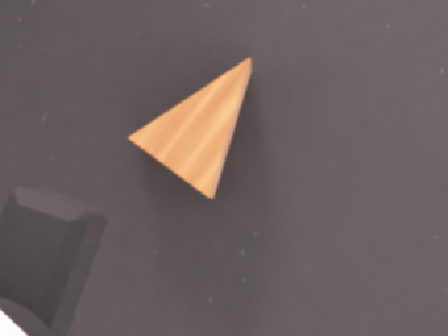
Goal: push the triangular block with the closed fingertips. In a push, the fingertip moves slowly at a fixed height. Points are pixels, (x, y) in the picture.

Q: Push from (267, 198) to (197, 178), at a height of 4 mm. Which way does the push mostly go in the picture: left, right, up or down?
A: left

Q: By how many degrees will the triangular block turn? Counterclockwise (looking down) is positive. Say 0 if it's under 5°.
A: -27
